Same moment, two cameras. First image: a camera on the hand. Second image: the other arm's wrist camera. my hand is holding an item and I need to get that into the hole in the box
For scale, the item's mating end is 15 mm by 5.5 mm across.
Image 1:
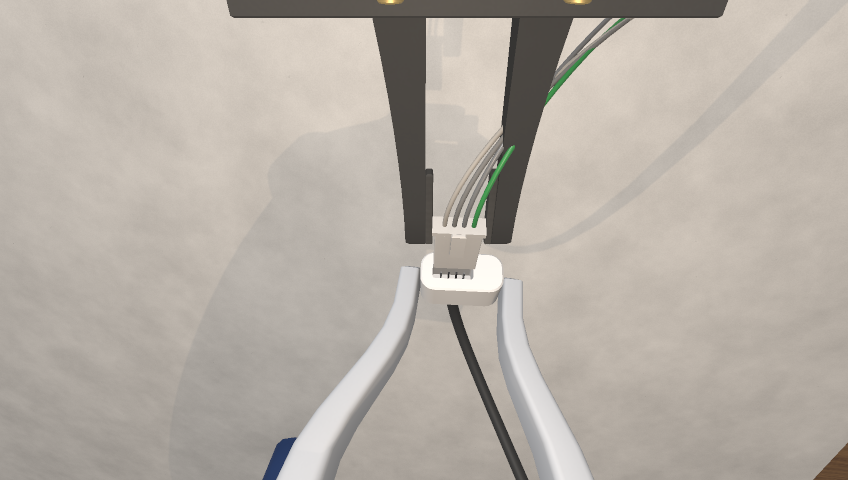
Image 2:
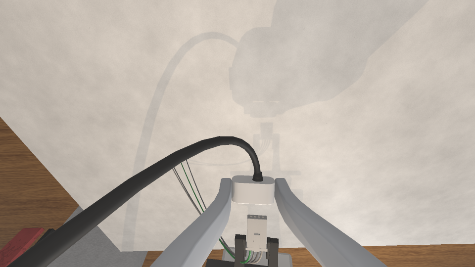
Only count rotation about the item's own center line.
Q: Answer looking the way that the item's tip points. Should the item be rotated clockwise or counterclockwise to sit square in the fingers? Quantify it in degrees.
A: 3° counterclockwise
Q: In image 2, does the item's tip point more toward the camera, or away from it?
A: toward
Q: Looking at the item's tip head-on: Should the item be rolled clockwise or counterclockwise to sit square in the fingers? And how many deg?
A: 3° clockwise
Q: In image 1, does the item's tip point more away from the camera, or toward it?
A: away
